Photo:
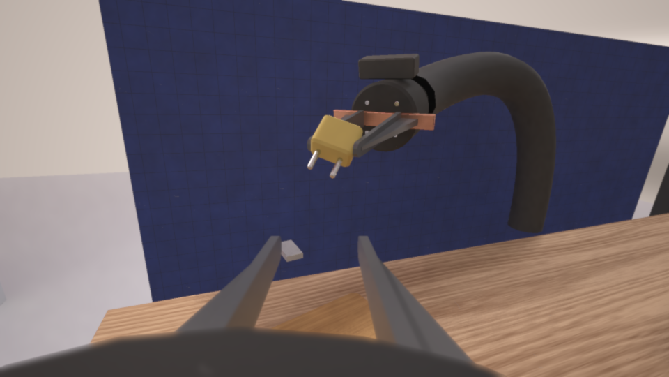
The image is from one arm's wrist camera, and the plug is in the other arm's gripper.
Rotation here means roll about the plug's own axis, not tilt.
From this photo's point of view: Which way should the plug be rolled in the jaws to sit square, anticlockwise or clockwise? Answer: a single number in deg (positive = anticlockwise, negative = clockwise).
+22.1
